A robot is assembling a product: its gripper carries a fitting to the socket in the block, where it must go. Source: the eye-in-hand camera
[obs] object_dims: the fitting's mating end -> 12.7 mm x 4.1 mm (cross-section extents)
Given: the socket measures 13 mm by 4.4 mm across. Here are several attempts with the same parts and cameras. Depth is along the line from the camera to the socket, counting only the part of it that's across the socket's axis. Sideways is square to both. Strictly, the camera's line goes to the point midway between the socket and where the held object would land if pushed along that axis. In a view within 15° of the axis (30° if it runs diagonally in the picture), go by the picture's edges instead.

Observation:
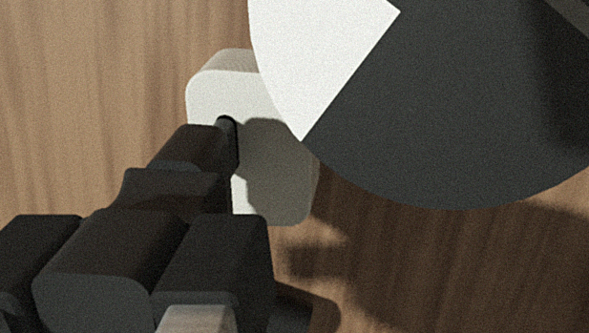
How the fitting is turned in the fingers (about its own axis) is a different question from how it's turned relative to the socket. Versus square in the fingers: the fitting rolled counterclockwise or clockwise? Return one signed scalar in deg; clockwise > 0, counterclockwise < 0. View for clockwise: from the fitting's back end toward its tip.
+5
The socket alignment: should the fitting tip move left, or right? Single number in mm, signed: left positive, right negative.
0.0
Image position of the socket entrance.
(227, 143)
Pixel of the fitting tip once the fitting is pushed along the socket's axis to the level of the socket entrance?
(227, 143)
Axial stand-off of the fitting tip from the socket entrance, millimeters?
1.0 mm

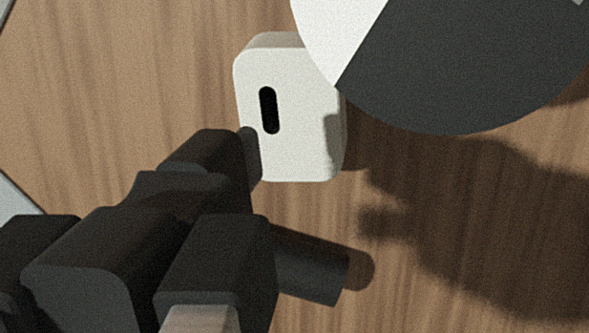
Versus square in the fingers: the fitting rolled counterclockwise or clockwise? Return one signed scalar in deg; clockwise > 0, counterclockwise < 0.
-1
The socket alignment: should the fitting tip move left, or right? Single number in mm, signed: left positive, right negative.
+0.8
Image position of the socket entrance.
(269, 110)
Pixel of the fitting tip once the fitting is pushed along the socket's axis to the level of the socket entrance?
(275, 106)
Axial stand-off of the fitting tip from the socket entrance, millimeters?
24.4 mm

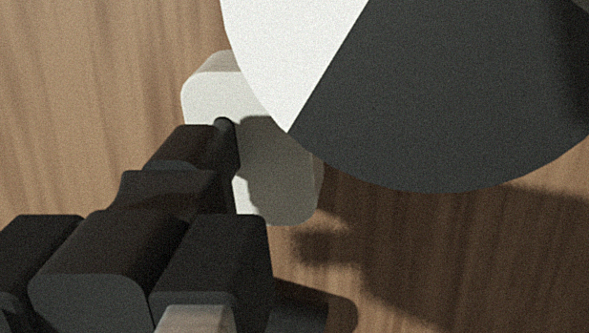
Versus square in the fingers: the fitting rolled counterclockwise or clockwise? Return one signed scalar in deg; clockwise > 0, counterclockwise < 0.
0
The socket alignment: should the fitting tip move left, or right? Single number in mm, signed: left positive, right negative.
0.0
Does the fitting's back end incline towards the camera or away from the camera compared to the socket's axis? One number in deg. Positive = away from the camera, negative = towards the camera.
0
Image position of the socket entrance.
(226, 145)
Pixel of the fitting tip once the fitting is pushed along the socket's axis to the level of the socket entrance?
(227, 145)
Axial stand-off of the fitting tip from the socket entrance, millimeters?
0.2 mm

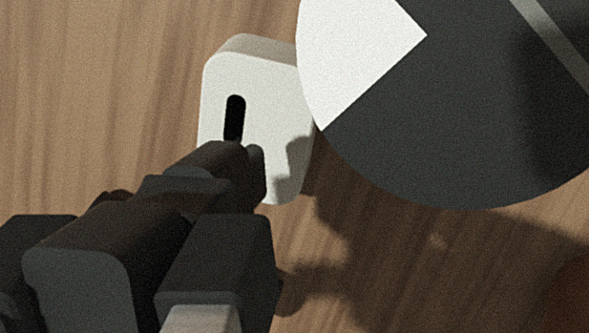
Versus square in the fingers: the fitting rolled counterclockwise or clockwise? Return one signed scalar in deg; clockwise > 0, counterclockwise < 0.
+1
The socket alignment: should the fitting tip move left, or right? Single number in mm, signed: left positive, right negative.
+9.1
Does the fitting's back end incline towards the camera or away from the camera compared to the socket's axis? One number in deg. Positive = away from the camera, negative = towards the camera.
-3
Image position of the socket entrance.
(234, 120)
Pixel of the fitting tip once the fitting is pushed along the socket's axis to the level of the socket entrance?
(269, 144)
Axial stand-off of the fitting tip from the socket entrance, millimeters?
12.6 mm

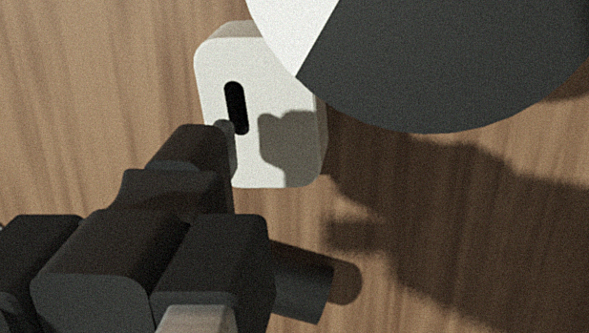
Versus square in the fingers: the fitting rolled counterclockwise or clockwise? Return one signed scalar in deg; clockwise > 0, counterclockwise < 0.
+3
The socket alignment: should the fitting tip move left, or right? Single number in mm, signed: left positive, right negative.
+0.1
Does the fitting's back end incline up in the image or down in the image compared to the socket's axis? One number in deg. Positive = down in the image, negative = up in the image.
0
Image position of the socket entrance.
(236, 108)
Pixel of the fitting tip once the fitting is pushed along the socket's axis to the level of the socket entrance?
(239, 124)
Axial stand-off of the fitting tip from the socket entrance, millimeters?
10.4 mm

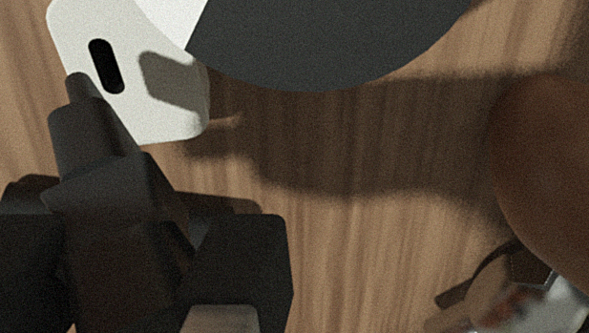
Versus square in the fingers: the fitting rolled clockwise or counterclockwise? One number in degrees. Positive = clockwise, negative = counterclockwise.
-3
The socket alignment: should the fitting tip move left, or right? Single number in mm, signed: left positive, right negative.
-1.3
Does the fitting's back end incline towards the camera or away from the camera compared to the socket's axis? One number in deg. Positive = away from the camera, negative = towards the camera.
+2
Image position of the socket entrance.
(107, 67)
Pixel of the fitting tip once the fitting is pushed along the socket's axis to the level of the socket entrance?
(102, 58)
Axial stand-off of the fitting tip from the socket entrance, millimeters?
14.5 mm

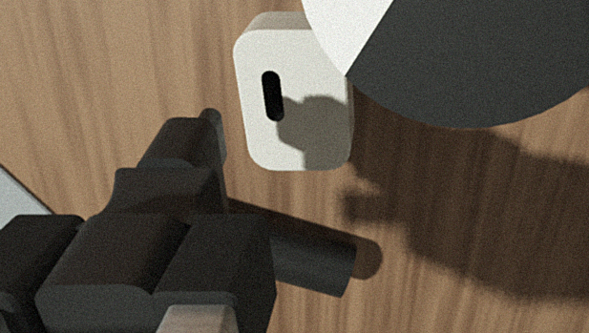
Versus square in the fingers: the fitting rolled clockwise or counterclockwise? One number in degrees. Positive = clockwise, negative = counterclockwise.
+2
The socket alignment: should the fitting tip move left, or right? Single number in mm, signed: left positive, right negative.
-6.9
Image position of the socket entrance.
(272, 96)
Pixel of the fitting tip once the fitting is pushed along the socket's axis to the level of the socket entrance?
(237, 96)
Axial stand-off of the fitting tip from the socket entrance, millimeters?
18.5 mm
